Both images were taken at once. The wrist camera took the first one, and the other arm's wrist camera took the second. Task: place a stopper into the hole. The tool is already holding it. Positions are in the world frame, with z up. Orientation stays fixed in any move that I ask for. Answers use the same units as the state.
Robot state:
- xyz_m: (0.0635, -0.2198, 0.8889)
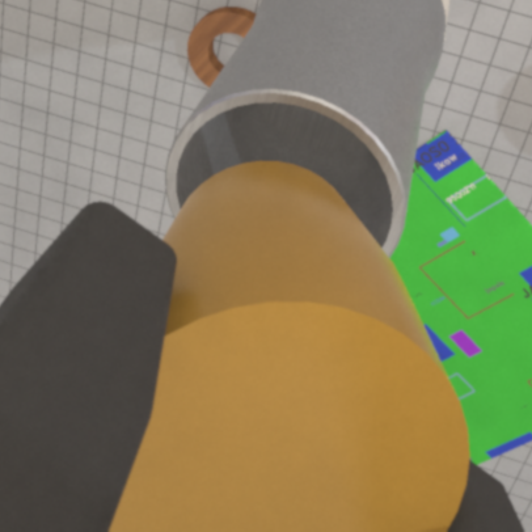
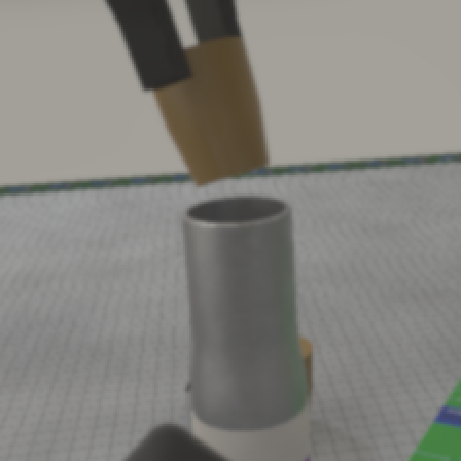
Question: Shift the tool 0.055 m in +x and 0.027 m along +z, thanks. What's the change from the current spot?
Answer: (0.0550, 0.0000, 0.0270)
